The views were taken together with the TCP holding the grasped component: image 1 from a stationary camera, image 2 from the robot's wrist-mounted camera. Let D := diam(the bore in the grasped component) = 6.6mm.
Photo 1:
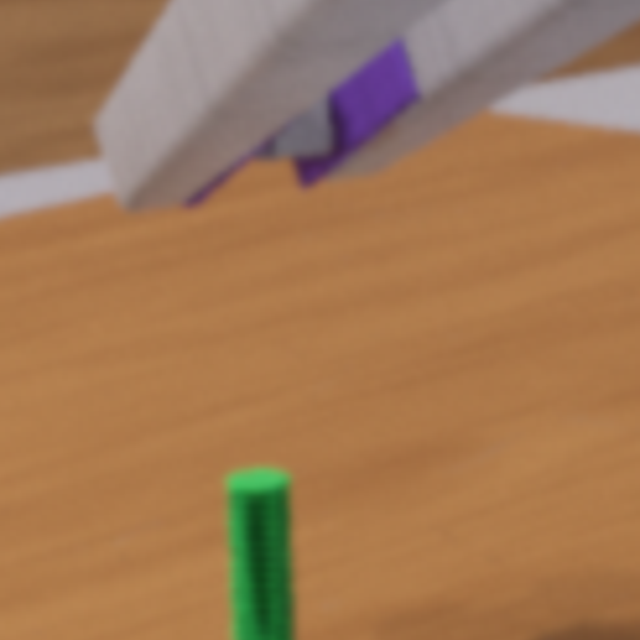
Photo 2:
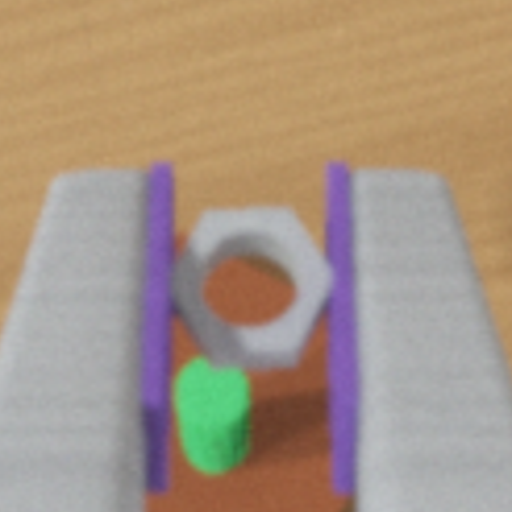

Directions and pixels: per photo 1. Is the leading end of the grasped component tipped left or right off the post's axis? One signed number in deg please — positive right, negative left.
1
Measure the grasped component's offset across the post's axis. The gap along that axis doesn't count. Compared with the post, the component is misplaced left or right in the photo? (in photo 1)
Right
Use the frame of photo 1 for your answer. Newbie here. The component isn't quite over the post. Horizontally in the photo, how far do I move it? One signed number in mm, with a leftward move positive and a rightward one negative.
+2 mm
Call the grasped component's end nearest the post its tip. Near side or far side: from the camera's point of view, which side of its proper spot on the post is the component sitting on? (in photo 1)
Far side
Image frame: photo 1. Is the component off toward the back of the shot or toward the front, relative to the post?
Toward the back
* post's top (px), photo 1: (257, 477)
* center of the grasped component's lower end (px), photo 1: (272, 150)
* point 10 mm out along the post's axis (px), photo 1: (253, 367)
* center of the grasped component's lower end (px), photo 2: (250, 300)
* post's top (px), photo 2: (212, 391)
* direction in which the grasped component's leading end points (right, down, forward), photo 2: [0.00, 0.41, 0.91]
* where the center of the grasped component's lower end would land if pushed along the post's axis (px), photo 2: (249, 387)
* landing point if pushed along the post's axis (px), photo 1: (284, 471)
